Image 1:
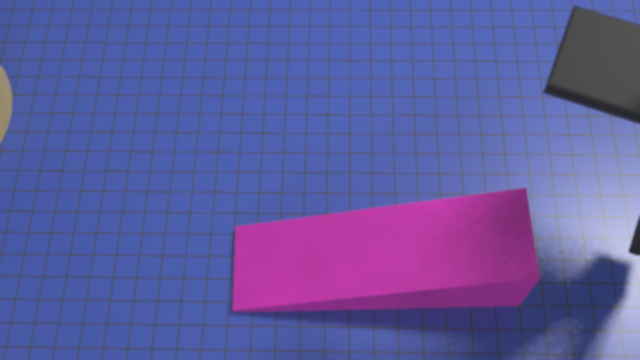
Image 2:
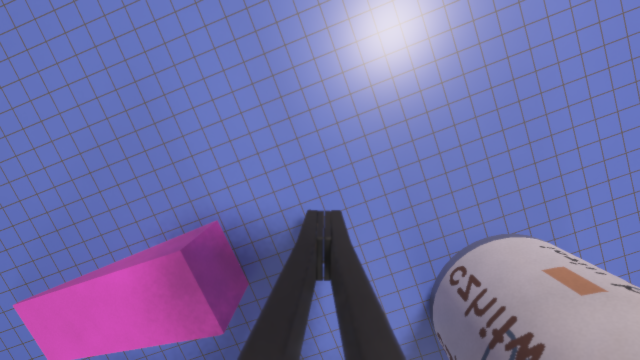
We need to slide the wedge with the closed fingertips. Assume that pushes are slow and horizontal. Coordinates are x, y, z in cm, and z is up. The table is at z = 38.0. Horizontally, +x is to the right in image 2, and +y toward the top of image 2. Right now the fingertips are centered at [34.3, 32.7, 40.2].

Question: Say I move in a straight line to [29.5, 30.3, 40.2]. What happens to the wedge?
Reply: It slides along with almost no turn.

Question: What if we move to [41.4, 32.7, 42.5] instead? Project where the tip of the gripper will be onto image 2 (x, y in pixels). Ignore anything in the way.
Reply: [547, 254]

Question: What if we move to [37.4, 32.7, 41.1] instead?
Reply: [406, 237]
